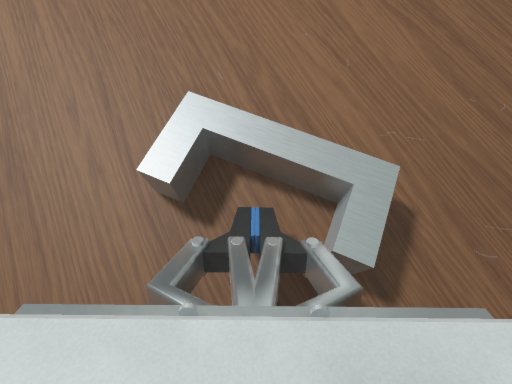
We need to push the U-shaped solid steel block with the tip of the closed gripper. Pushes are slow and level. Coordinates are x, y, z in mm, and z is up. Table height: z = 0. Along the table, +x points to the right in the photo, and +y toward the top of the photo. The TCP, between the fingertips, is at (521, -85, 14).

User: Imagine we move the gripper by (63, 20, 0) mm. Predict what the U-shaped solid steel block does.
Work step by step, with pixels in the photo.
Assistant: The push goes from (255, 215) to (375, 178).
In the photo, it goes mostly right.
The center of mass is at (272, 168).
The push's line passes below the center of mass.
Pushing right, below the center of mass, turns it counterclockwise.
Answer: It slides, and turns counterclockwise by about 30° (seen from above).
